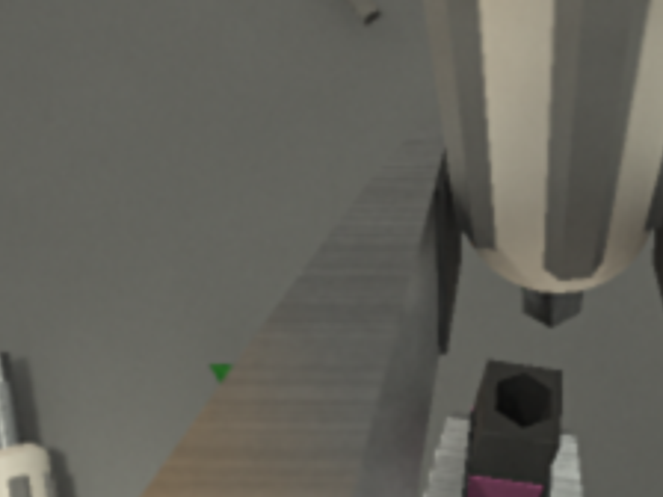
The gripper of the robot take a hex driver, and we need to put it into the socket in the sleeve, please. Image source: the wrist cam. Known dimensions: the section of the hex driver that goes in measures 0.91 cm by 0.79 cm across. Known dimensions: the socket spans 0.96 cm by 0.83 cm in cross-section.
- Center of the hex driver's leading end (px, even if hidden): (551, 297)
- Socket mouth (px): (523, 399)
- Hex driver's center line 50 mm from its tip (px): (561, 135)
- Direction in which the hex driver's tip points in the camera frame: [-0.01, 0.44, 0.90]
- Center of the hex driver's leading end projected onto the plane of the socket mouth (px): (524, 372)
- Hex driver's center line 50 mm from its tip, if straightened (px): (652, 12)
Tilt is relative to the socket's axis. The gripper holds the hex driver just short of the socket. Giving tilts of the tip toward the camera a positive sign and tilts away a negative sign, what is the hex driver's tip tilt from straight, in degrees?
-22.4°
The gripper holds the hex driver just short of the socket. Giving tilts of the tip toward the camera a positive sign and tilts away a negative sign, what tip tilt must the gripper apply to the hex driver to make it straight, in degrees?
+22.4°
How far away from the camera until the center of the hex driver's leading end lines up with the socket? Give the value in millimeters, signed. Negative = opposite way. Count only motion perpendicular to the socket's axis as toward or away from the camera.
-5
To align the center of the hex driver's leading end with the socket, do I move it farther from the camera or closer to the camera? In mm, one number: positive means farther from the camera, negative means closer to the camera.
-5
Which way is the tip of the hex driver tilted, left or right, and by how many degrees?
Right, 4.8 degrees
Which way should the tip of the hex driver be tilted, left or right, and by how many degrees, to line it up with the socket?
Left, 4.8 degrees
